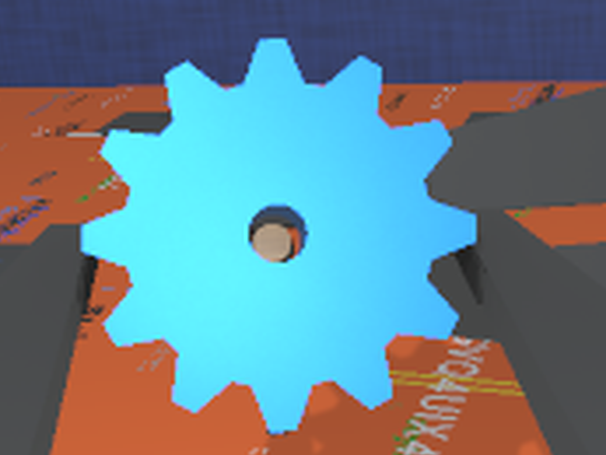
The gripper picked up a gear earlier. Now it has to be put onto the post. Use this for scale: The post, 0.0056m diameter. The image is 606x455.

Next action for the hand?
It's lined up and straight, so push it straight on.
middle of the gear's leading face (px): x=273, y=241
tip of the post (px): x=272, y=242
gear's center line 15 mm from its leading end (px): x=276, y=235
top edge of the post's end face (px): x=272, y=223
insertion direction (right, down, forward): [0.05, 0.05, 1.00]
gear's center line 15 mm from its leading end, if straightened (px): x=277, y=235
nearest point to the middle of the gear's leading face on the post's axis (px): x=272, y=242
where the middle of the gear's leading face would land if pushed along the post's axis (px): x=273, y=242
